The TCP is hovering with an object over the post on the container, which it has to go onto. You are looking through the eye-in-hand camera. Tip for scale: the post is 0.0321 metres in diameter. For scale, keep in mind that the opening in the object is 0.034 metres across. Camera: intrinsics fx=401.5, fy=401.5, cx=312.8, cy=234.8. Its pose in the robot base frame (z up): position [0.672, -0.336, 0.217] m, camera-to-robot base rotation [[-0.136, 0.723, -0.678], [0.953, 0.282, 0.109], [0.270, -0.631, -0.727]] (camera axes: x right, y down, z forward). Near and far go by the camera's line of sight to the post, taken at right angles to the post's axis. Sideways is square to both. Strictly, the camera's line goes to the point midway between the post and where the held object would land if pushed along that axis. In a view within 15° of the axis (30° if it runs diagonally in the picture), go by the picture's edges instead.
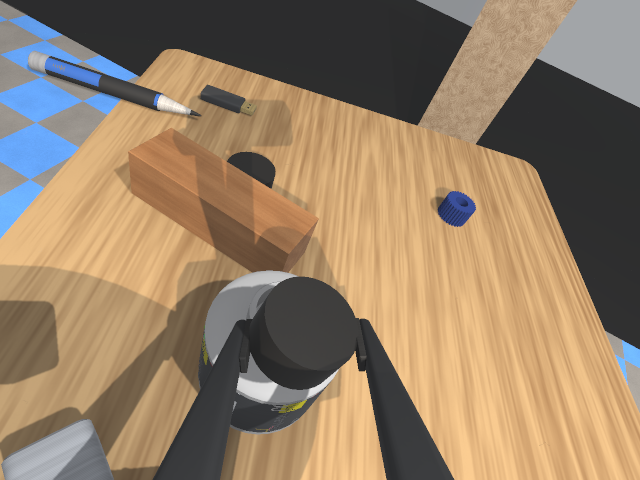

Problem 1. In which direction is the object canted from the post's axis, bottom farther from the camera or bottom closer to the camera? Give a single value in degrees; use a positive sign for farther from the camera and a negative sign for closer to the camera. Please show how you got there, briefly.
Bottom at (293, 342)
10 mm back along its center line: (303, 330)
If it were straight, that would be at (299, 330)
The difference has a component of 1.7 px farther from the camera
At about 2.38 px/mm, that's 1.7 / 2.38 = 0.7 mm
Its top leans asin(0.7 / 10) = 4° that way, so its bottom points closer to the camera
Final answer: -4
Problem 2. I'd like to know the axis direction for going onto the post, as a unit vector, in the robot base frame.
[0.00, 0.00, -1.00]
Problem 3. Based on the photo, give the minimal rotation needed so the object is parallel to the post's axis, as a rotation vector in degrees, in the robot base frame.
[9, 2, 0]
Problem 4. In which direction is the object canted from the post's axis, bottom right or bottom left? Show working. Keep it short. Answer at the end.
Bottom at (293, 342)
10 mm back along its center line: (303, 330)
If it were straight, that would be at (299, 330)
The difference has a component of 3.7 px right
At about 2.7 px/mm, that's 3.7 / 2.7 = 1.4 mm
Its top leans asin(1.4 / 10) = 8° that way, so its bottom points left
Final answer: Left
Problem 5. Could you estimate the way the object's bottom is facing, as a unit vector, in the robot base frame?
[0.04, -0.15, -0.99]
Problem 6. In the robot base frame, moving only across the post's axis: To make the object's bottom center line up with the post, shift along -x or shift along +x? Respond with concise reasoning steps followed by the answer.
Move right ≈ -8.3 mm, along [0.23, 0.97, 0.00]
Move farther from the camera ≈ 17.1 mm, along [-0.97, 0.23, 0.00]
x: -8.3 × 0.23 + 17.1 × -0.97 = -18.5 mm
Final answer: -x
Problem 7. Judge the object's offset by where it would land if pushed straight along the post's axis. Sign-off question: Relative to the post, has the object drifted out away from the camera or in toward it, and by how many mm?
In toward the camera, 17.1 mm
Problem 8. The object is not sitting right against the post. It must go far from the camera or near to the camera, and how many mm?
Far from the camera, by 17.1 mm.
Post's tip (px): (286, 311)
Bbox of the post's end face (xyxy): [251, 282, 319, 344]
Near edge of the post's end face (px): (271, 340)
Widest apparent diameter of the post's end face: 70 px
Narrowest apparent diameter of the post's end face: 61 px
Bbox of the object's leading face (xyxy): [248, 300, 335, 389]
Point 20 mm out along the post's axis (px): (297, 287)
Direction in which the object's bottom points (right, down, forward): [-0.42, 0.61, 0.67]
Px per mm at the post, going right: 2.3
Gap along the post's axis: 10.1 mm
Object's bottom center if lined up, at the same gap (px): (291, 299)
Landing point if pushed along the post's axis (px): (287, 353)
